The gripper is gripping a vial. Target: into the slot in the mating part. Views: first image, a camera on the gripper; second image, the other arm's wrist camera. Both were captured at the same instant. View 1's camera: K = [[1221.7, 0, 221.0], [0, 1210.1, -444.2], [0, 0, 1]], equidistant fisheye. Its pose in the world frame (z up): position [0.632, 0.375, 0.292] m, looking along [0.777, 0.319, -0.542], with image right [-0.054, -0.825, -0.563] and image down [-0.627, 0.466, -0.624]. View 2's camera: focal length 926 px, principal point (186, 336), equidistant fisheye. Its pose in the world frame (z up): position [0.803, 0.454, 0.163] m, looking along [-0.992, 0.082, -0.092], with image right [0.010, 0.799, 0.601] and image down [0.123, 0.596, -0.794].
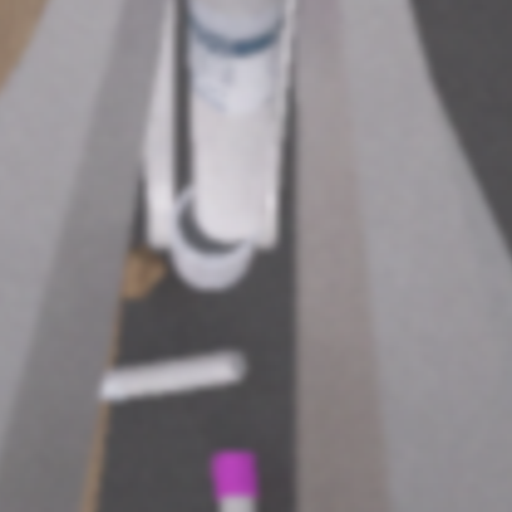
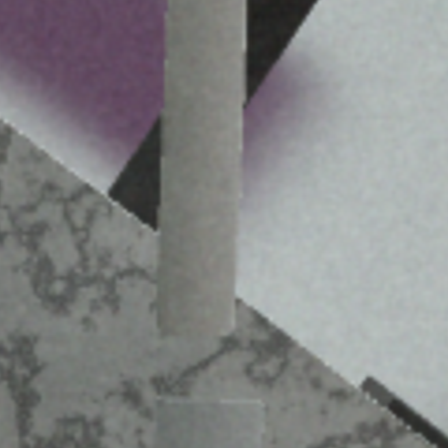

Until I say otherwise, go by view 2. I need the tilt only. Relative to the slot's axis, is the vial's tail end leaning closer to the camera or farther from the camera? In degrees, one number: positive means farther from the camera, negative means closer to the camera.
-13

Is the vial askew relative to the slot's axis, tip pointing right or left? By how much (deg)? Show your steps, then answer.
Tip at (194, 332)
30 mm back along its center line: (204, 83)
If it were straight, that would be at (203, 95)
The difference has a component of 0.8 px right
At about 8.16 px/mm, that's 0.8 / 8.16 = 0.1 mm
Its tail end leans asin(0.1 / 30) = 0° that way
Final answer: 0°
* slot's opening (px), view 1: (214, 222)
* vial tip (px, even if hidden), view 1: (230, 212)
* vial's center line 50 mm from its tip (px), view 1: (236, 40)
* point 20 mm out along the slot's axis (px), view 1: (216, 202)
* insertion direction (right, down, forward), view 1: [-0.02, 0.64, 0.77]
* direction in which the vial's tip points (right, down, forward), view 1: [-0.01, 0.80, 0.61]
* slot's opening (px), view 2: (209, 399)
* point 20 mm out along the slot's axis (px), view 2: (215, 235)
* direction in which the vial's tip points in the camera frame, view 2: [-0.04, 0.99, 0.15]
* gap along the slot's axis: 8.0 mm
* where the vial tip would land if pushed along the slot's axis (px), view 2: (192, 398)
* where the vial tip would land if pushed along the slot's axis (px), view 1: (228, 220)
